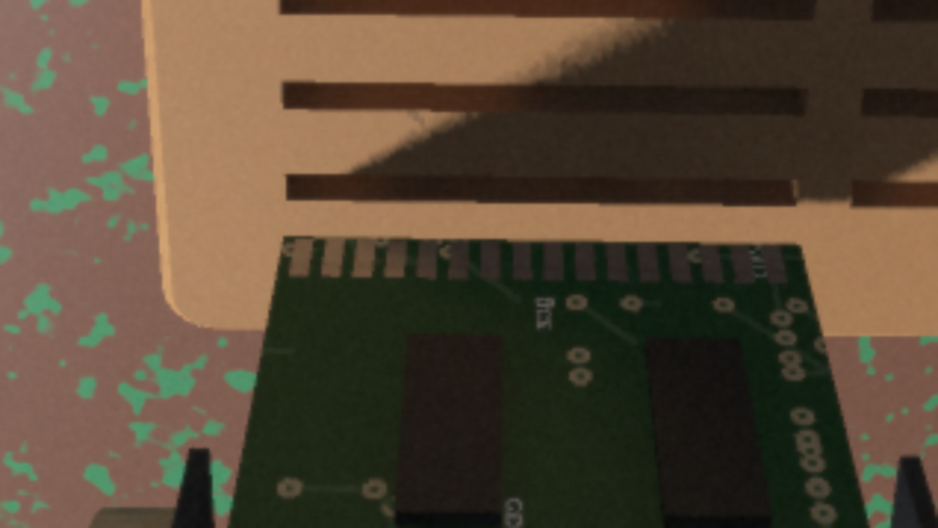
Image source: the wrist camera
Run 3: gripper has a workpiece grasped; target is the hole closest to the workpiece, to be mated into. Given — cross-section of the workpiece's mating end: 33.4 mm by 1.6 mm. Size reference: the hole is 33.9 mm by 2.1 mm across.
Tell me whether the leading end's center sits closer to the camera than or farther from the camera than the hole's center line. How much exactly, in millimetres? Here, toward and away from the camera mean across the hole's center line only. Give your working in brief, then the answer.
Leading end at [541, 248], hole at [542, 190]
Gap along the axis ≈ 3.3 mm
Pushed straight in, it lands at [540, 215]
Its miss has a component of 25.4 px farther from the camera
Scale that way ≈ 12.41 px/mm
Offset = 25.4 / 12.41 = 2.0 mm
Final answer: farther, 2.0 mm

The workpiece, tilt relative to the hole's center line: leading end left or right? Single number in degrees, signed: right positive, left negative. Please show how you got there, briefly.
Leading end at [541, 248]
20 mm back along its center line: [548, 493]
If it were straight, that would be at [550, 492]
The difference has a component of 2.0 px left
At about 18.61 px/mm, that's 2.0 / 18.61 = 0.1 mm
Its rear end leans asin(0.1 / 20) = 0° that way
Final answer: 0

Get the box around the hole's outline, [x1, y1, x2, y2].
[285, 173, 799, 206]

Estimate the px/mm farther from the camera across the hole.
12.5

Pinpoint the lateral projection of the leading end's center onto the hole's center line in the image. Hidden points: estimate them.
[543, 222]
